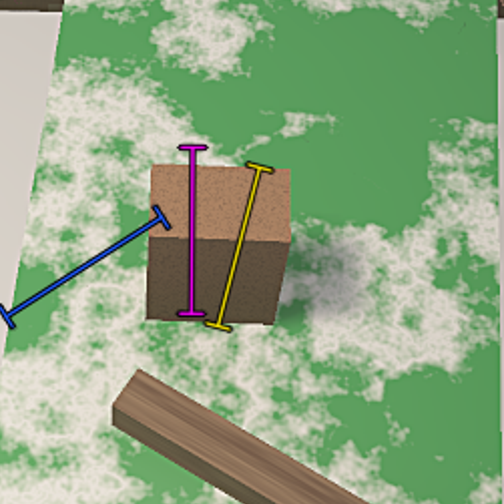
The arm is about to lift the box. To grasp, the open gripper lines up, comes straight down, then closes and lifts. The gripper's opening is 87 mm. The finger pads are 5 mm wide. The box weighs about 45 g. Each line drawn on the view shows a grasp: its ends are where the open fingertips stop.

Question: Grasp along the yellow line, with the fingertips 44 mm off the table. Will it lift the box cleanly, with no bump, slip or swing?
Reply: Yes
